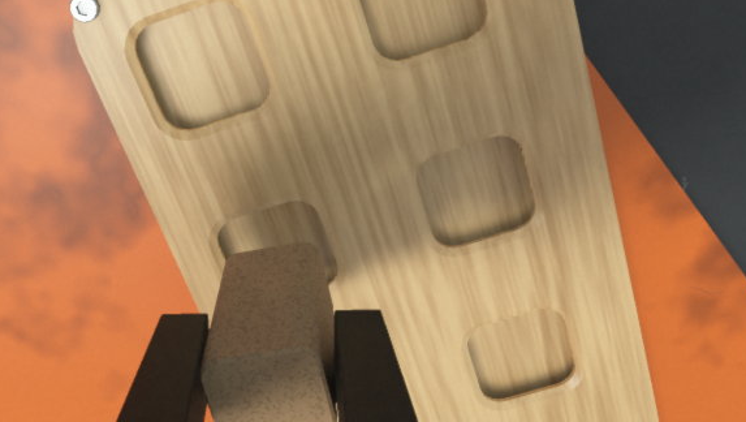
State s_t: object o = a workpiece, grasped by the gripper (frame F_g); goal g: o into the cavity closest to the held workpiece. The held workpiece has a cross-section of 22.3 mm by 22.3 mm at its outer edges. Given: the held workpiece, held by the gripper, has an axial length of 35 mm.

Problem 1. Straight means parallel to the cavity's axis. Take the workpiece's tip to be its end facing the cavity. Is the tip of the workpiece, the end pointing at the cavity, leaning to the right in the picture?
Yes

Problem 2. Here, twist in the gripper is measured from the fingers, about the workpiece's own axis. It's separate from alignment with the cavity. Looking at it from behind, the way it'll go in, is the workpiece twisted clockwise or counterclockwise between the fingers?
counterclockwise

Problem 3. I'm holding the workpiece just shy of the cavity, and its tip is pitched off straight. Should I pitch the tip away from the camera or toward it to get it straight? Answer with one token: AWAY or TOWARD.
AWAY

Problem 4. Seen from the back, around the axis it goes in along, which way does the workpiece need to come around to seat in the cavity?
Counterclockwise

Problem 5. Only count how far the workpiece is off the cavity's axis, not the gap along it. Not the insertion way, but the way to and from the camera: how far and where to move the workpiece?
1.3 mm closer to the camera

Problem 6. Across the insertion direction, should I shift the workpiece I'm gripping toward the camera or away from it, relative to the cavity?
I should shift it toward the camera.

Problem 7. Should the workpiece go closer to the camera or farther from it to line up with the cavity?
Closer
